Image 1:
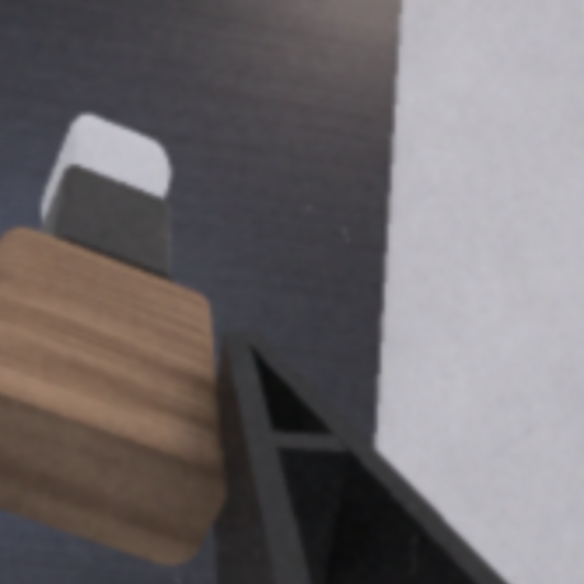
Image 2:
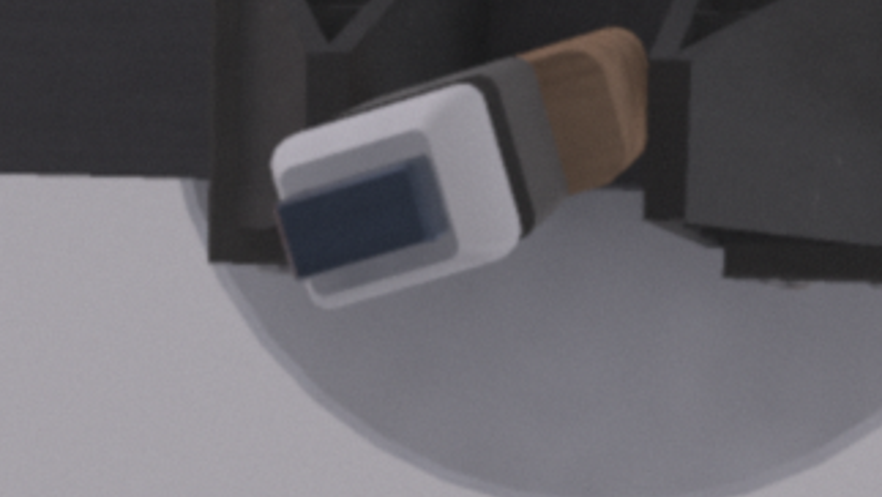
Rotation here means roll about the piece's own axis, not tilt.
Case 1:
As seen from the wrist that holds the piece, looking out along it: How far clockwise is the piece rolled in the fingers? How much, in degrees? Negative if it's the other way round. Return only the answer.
+18

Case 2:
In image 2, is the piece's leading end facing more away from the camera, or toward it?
toward

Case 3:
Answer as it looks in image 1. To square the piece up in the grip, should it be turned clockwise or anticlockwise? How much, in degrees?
anticlockwise, 18 degrees

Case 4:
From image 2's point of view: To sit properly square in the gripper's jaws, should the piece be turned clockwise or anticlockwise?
clockwise
